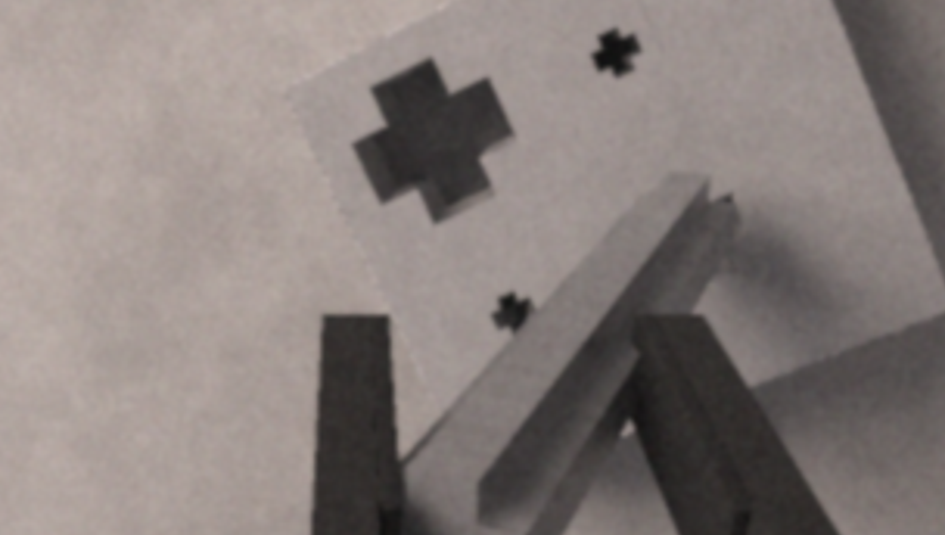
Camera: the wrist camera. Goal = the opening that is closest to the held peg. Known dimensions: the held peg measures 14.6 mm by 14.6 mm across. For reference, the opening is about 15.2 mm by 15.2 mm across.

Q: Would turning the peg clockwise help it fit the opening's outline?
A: No.

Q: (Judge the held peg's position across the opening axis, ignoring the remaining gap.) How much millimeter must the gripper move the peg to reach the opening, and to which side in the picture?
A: 2.7 mm to the right

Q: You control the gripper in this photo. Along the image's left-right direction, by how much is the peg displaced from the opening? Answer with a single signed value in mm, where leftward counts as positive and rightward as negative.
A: +2.7 mm

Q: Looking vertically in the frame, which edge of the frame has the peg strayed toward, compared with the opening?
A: The top edge

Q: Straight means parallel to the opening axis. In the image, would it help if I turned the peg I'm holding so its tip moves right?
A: No

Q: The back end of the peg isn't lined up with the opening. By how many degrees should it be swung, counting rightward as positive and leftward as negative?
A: +18°

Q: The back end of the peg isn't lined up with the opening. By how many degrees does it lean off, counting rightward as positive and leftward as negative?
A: -18°

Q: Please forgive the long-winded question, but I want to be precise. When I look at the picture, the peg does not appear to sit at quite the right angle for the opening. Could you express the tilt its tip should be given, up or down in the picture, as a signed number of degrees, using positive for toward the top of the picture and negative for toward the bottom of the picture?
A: -9°
